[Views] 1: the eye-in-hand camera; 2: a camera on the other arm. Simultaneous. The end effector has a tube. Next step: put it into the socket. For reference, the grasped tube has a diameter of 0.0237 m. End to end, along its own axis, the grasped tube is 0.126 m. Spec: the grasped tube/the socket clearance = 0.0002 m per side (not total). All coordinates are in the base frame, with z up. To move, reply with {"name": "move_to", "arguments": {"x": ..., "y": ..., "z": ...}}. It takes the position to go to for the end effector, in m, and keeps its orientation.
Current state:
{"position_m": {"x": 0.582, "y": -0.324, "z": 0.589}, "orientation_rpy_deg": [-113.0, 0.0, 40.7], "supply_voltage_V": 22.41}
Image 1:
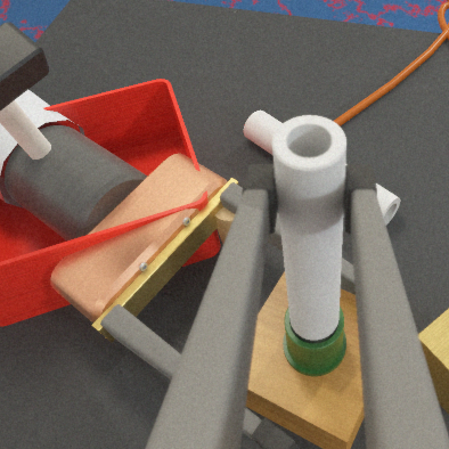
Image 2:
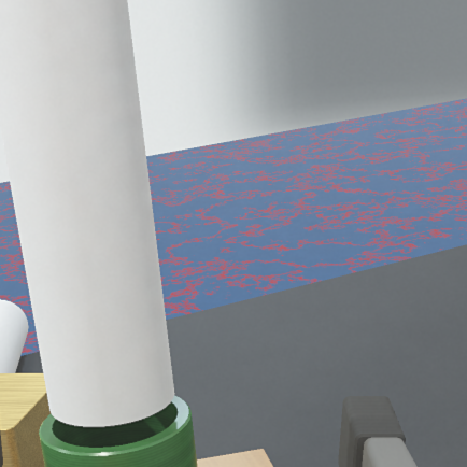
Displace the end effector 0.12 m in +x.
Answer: {"name": "move_to", "arguments": {"x": 0.702, "y": -0.324, "z": 0.589}}
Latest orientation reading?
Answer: [-113.0, 0.0, 40.7]
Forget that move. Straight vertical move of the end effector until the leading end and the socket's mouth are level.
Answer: {"name": "move_to", "arguments": {"x": 0.582, "y": -0.324, "z": 0.585}}
